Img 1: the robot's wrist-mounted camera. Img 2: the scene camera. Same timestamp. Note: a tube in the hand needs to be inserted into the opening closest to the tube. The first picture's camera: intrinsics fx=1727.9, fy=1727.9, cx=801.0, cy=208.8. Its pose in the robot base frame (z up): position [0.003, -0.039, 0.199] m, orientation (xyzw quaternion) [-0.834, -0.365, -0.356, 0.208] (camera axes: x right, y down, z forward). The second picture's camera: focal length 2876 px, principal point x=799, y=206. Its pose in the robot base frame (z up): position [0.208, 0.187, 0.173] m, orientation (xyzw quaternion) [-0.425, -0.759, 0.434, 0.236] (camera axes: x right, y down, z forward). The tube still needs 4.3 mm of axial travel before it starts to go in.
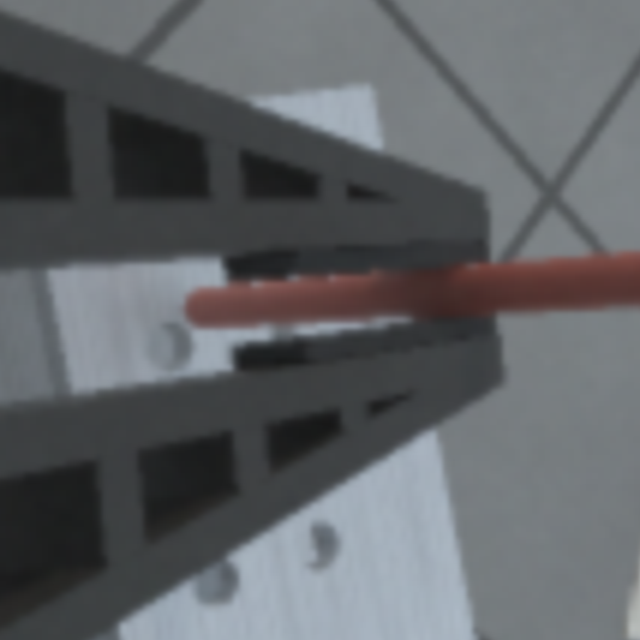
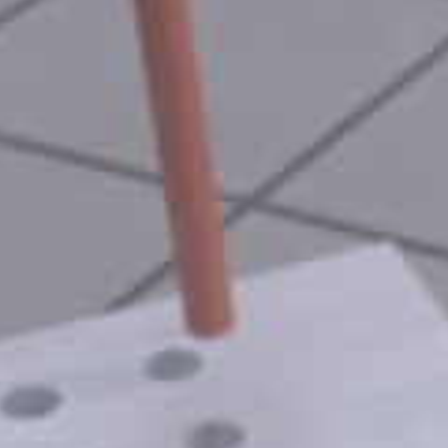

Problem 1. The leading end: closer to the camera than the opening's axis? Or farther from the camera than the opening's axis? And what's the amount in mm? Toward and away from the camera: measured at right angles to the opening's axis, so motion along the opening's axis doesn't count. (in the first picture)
1.5 mm farther

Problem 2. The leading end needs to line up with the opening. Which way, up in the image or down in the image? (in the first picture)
Down

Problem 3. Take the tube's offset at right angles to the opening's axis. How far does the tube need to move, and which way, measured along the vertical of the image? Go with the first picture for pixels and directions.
3.6 mm toward the bottom

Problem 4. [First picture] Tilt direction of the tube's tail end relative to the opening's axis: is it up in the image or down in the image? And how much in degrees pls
0.8° down
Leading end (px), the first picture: x=203, y=308
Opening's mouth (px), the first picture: x=170, y=347
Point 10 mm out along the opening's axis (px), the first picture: x=221, y=343
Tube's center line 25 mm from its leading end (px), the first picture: x=345, y=299
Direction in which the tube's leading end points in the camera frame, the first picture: [-0.75, 0.07, 0.66]
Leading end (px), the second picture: x=210, y=325
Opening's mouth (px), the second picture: x=172, y=365
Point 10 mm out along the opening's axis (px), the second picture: x=157, y=267
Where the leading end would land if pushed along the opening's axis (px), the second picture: x=216, y=366
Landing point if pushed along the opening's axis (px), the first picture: x=181, y=310
